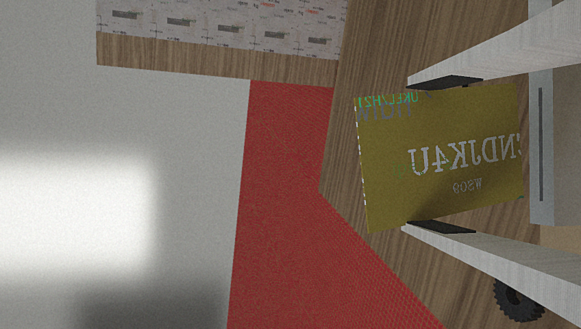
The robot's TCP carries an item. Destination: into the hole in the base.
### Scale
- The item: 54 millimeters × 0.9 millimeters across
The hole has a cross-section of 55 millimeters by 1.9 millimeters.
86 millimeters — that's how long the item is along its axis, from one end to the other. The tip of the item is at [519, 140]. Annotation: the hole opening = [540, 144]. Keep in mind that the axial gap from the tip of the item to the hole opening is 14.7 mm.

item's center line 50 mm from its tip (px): [434, 154]
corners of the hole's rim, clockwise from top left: [538, 88], [542, 88], [543, 200], [539, 199]
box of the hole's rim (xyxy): [538, 88, 543, 200]
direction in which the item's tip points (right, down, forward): [0.93, -0.14, 0.35]
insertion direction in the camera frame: [0.95, 0.03, 0.32]
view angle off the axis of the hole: 39°
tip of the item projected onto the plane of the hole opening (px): [542, 142]
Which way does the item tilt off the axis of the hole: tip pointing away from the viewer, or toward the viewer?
away
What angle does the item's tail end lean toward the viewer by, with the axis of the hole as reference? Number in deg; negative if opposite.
+3
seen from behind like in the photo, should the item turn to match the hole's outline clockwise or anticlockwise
anticlockwise
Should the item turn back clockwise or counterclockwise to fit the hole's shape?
counterclockwise
